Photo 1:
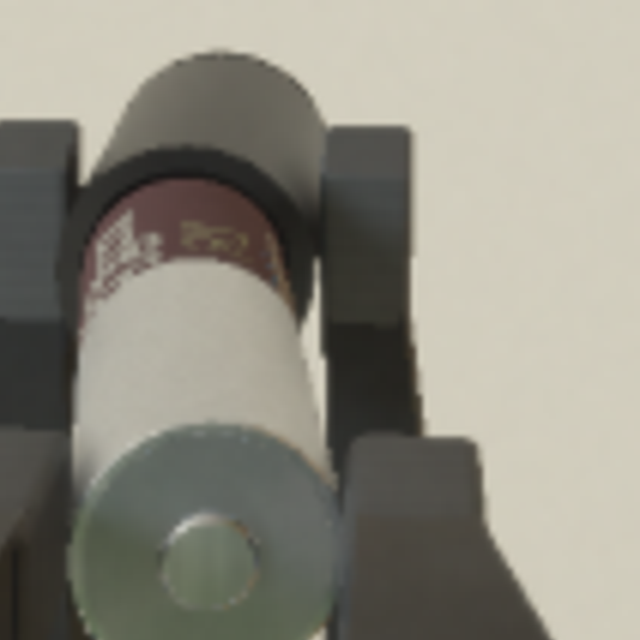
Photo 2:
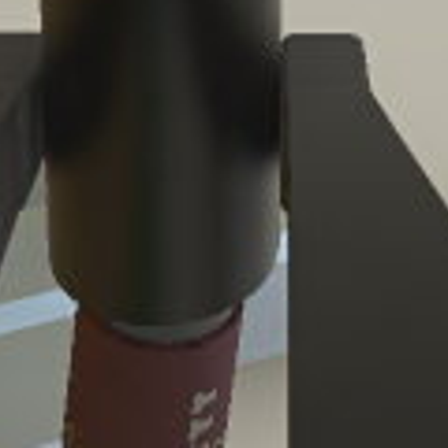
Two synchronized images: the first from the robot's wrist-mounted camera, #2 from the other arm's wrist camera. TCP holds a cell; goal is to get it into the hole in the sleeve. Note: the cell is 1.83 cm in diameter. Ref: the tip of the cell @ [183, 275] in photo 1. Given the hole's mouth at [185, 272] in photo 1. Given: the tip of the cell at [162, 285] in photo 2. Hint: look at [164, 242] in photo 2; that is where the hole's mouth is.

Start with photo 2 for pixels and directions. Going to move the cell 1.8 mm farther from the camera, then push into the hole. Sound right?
No. That move goes the wrong way. Swing the cell's back end 7° right, pivoting on its leading end. Shift the cell 1.8 mm closer to the camera. Then slide it straight in.
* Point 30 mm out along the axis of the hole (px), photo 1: [152, 375]
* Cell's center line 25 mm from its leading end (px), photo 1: [191, 362]
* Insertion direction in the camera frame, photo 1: [-0.01, -0.07, 1.00]
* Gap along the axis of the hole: 6.9 mm
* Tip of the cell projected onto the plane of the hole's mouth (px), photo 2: [162, 231]
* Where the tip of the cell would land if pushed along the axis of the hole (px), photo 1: [190, 254]
